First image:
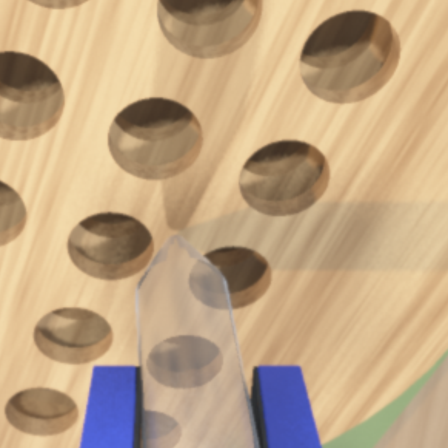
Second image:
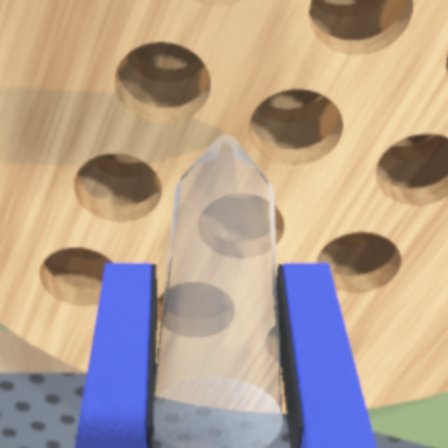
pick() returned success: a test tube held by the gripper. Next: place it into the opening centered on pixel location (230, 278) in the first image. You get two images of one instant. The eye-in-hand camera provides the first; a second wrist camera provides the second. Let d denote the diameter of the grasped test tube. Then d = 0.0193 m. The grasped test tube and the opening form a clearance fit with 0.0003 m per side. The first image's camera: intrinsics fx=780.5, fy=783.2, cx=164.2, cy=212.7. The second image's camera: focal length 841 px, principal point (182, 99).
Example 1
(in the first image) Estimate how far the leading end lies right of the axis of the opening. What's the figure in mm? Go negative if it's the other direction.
-12

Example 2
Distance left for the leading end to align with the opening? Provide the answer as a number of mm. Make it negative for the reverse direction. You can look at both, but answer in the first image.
-12

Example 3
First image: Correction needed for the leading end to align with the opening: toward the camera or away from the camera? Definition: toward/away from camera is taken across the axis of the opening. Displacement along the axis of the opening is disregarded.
Away

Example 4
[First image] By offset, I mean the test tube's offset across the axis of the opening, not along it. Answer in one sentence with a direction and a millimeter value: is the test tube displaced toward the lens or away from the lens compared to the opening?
It is displaced 15 mm toward the lens.

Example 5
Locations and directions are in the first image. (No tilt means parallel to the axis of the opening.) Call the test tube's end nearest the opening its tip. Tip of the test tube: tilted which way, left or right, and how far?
2° to the left

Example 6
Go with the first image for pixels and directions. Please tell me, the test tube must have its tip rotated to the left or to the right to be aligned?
To the right.
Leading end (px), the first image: (175, 243)
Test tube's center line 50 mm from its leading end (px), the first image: (196, 417)
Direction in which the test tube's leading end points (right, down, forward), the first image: [-0.06, -0.57, 0.82]
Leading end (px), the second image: (225, 143)
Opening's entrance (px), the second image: (162, 83)
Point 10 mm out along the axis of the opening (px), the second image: (159, 111)
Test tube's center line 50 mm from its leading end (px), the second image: (219, 329)
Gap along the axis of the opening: 3 mm
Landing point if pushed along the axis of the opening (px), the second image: (225, 136)
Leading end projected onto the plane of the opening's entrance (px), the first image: (174, 236)

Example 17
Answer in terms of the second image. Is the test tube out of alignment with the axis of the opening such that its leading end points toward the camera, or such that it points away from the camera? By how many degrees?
Toward, 1°

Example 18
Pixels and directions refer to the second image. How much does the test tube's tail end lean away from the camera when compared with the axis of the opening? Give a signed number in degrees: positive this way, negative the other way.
1

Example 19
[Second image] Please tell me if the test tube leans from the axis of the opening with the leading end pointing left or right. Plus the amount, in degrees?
Right, 1°
